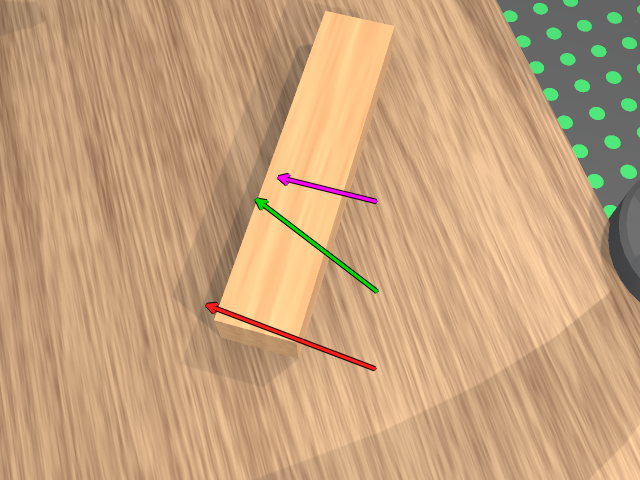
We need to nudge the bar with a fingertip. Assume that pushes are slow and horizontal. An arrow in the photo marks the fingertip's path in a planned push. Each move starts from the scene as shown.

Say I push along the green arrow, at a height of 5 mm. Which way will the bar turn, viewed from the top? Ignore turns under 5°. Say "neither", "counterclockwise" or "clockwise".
clockwise

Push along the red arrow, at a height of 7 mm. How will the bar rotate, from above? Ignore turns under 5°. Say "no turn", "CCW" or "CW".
CW

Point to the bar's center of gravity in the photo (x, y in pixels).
[312, 172]
